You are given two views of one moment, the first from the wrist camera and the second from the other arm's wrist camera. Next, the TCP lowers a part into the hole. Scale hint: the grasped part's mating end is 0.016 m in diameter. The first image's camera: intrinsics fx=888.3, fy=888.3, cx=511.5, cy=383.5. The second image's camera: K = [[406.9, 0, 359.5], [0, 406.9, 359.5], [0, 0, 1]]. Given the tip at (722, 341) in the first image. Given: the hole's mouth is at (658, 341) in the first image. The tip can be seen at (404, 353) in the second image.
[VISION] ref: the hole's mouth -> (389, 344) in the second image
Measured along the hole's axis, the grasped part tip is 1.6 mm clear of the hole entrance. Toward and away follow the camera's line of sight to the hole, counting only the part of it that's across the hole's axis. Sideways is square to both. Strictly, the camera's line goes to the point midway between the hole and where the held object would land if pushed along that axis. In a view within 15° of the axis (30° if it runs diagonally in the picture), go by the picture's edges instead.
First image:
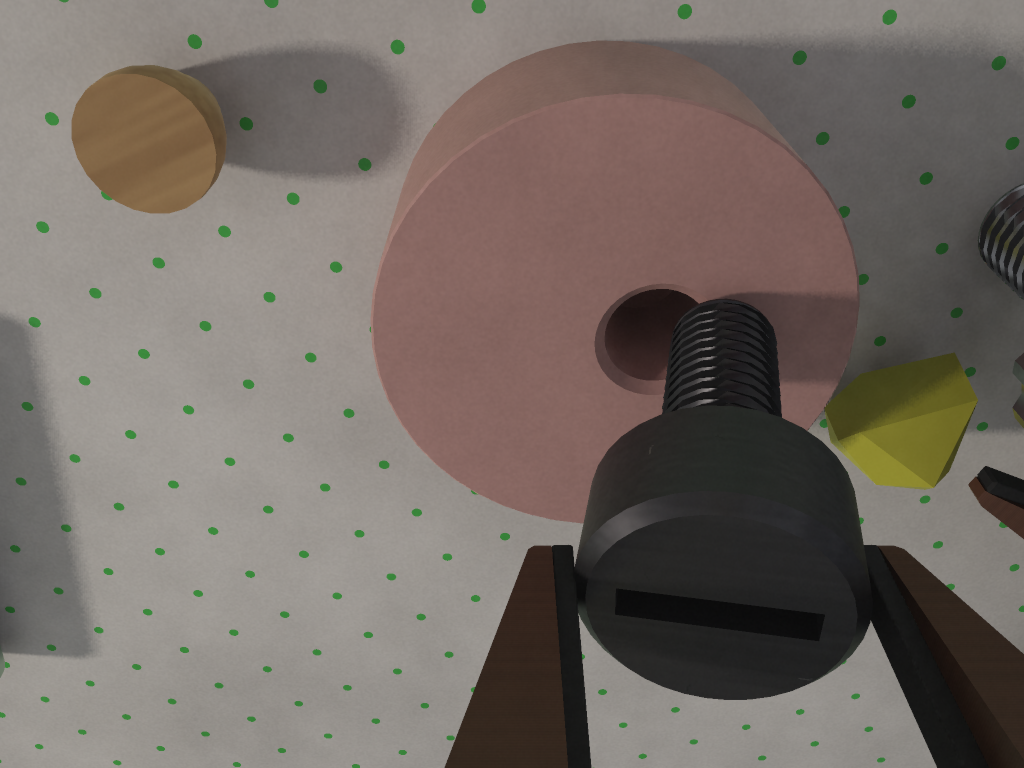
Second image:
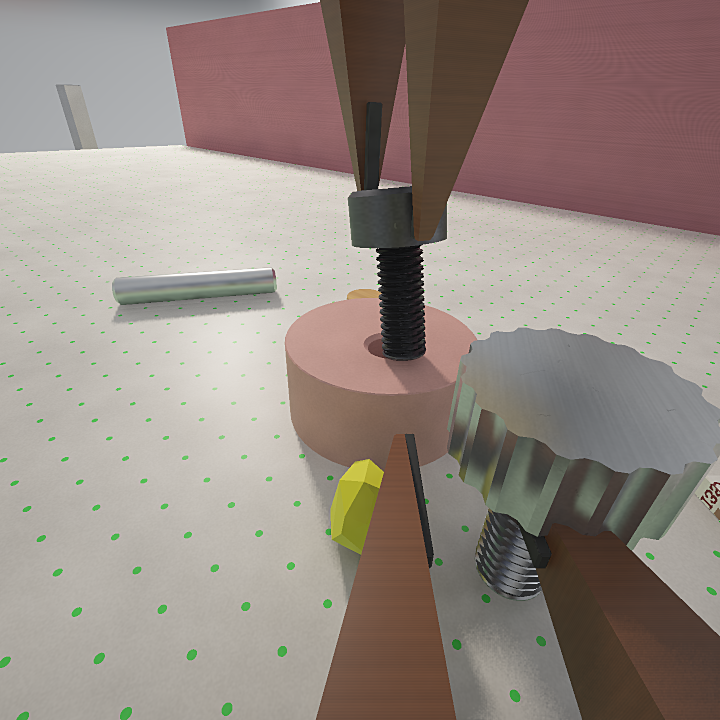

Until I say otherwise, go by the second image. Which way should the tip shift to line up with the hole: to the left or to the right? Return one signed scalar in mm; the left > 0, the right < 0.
5.4
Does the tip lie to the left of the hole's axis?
No
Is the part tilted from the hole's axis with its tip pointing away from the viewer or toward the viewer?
Toward
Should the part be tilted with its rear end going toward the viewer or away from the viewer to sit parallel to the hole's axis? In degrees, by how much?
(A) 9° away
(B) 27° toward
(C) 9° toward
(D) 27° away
C
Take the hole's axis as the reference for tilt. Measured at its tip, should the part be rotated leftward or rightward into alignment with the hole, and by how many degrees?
Leftward, 8°
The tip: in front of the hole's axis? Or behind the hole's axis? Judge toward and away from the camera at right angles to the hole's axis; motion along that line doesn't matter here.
In front
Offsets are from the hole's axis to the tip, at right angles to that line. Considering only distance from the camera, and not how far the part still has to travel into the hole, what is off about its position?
It is too close to the camera
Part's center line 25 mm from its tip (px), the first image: (720, 440)
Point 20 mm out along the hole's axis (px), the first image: (679, 414)
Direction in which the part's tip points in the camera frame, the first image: [0.20, -0.55, 0.81]
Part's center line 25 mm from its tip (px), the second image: (400, 283)
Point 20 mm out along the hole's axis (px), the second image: (393, 295)
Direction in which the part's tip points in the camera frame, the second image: [0.08, 0.92, 0.38]
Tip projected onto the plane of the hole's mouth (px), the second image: (403, 357)
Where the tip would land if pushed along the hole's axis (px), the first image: (720, 336)
